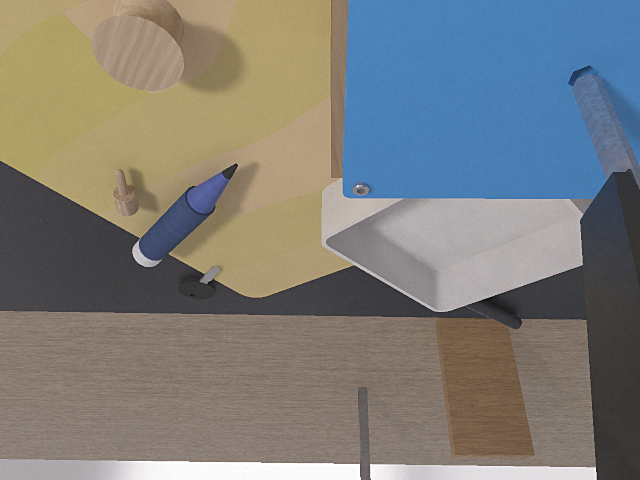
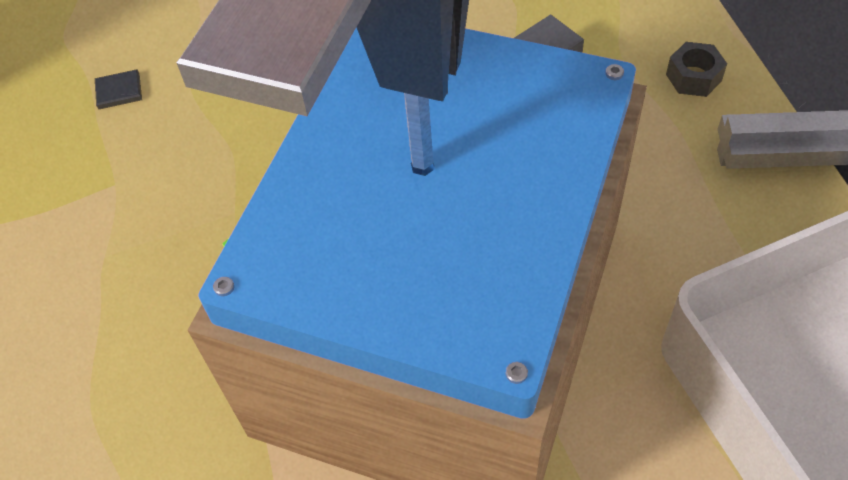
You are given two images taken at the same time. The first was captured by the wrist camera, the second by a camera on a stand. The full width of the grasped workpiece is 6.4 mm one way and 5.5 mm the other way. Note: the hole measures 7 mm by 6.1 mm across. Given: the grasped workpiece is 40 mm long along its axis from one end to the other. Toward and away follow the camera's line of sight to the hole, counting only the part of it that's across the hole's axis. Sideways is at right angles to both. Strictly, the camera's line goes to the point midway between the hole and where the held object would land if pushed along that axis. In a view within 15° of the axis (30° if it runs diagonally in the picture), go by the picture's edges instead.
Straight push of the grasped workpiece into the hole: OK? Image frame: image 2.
Yes. It's lined up and straight, so slide it straight in.
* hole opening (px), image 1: [583, 77]
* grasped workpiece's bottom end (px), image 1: [585, 83]
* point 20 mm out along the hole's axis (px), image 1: [608, 138]
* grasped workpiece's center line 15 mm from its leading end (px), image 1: [604, 128]
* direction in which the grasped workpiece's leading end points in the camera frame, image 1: [0.01, -0.83, 0.56]
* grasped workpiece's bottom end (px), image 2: [422, 161]
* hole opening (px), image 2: [422, 166]
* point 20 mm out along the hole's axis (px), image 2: [418, 116]
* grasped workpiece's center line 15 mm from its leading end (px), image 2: [418, 124]
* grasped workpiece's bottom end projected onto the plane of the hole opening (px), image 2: [422, 166]
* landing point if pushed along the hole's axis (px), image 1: [583, 77]
